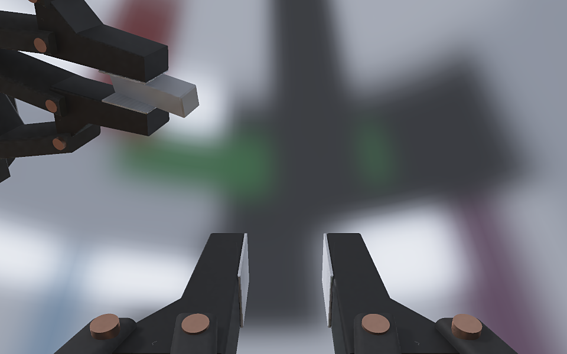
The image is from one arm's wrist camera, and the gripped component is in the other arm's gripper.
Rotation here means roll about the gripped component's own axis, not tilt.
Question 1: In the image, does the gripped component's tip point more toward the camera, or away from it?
Toward
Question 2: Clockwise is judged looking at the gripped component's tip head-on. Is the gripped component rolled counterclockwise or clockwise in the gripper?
Counterclockwise
